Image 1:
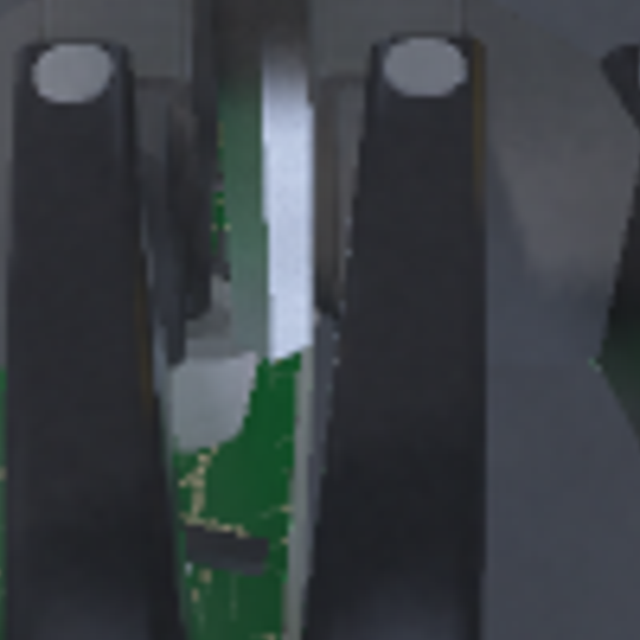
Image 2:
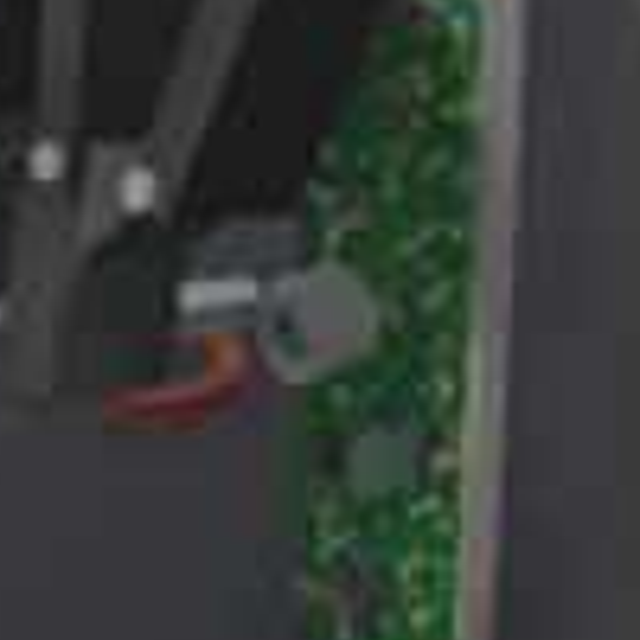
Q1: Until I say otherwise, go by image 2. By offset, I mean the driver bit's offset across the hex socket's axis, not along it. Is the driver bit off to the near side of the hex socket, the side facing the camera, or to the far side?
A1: far
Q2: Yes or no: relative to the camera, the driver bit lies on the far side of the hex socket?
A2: Yes
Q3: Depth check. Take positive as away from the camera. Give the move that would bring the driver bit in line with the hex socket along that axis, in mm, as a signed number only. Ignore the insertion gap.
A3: -5.6
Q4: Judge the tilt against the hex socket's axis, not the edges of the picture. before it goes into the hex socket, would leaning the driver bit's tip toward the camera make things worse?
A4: no
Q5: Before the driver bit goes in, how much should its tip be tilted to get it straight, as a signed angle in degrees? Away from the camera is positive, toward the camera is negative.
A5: -20°
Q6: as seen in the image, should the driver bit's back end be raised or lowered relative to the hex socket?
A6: it should be lowered.
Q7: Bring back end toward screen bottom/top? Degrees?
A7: Toward screen bottom, 8°
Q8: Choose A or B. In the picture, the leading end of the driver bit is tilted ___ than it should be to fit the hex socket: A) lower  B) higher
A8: A
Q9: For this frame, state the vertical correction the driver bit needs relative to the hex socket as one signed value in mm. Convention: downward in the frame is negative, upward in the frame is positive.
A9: -6.0 mm
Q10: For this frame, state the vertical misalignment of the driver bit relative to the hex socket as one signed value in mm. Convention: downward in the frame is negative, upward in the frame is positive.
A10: +6.0 mm
